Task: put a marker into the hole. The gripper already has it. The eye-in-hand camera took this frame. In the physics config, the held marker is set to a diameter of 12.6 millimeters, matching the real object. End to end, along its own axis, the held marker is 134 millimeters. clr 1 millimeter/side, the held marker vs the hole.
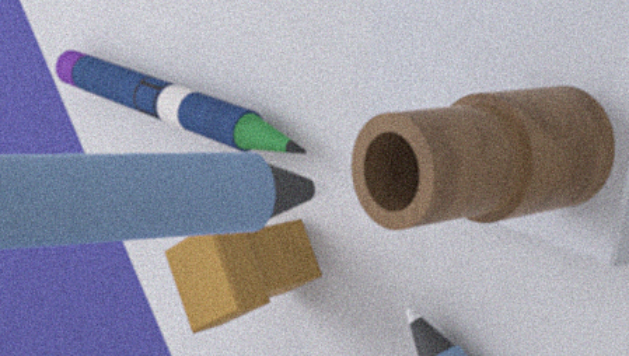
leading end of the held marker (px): (325, 188)
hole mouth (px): (390, 172)
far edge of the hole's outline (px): (363, 176)
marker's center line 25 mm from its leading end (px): (201, 193)
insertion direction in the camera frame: [0.80, -0.16, 0.58]
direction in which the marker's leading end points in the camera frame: [0.80, -0.08, 0.60]
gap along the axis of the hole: 18 mm
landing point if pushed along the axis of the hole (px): (403, 176)
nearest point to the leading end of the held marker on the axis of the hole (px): (313, 183)
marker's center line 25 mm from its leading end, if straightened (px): (201, 207)
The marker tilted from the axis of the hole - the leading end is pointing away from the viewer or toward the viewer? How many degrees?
1° away
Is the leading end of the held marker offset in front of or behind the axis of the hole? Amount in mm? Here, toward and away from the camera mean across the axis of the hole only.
3 mm in front
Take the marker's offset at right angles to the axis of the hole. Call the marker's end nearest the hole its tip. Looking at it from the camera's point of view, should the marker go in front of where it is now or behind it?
behind
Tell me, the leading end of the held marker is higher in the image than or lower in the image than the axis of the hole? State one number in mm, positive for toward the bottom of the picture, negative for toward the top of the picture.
1
